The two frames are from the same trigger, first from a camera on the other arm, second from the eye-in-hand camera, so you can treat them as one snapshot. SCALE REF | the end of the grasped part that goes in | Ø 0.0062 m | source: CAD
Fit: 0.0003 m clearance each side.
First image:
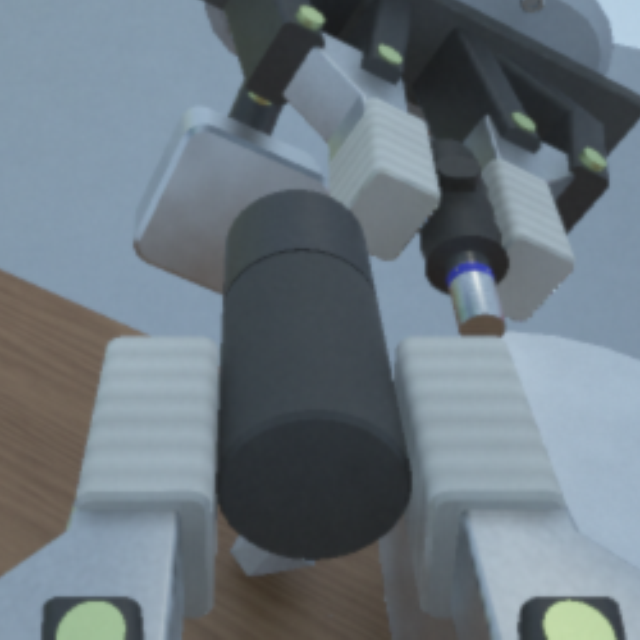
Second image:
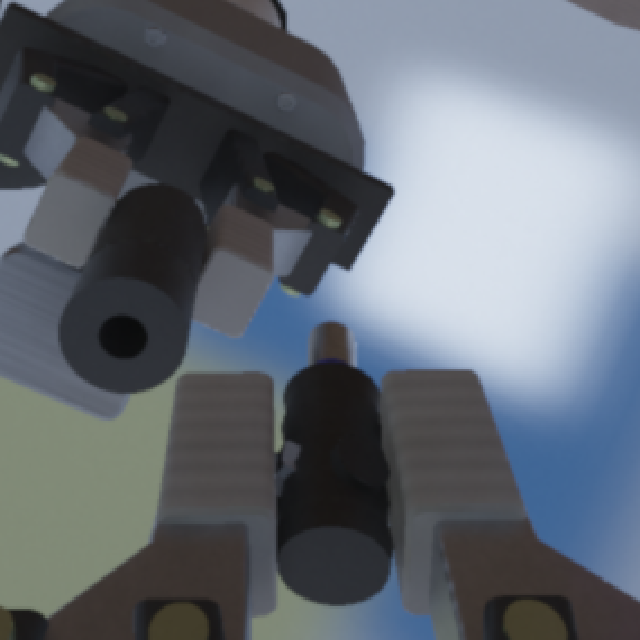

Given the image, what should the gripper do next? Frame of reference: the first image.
Swing the grasped part's rear end 3 degrees left and 9 degrees farther from the camera, pivoting on its tip. Move the grasped part 2.1 cm left and 1.8 cm closer to the camera. Then guide it straight in.
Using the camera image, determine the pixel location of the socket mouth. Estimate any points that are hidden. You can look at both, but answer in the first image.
(295, 250)
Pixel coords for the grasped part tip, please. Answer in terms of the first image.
(482, 330)
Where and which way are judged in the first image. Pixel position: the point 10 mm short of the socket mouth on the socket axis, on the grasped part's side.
(292, 207)
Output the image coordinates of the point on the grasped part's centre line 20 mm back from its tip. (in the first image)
(456, 224)
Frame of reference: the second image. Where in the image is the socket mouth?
(123, 337)
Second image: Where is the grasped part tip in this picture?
(331, 339)
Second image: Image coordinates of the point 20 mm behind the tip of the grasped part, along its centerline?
(332, 456)
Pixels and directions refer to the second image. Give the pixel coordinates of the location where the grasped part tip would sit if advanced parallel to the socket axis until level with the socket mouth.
(330, 334)
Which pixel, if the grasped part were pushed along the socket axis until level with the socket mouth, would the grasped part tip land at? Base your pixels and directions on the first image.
(485, 337)
